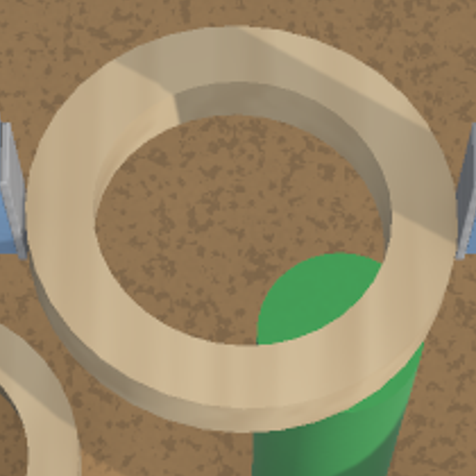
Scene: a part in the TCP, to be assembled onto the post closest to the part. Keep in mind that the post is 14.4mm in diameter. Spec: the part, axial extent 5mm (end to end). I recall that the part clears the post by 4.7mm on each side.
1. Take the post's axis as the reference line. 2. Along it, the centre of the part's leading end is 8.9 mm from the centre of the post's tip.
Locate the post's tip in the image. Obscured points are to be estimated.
[340, 332]

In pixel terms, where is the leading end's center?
[239, 240]

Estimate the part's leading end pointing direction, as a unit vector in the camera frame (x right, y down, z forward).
[-0.06, 0.33, 0.94]

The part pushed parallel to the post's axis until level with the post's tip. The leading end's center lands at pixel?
[239, 279]

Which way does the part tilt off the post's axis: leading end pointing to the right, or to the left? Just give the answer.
left

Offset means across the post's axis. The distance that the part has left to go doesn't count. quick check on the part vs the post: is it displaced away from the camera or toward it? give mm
away from the camera, 4.0 mm

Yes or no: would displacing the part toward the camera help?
Yes

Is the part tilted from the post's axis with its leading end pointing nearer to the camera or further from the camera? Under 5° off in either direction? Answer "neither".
nearer

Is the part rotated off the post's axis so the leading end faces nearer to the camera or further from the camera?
nearer
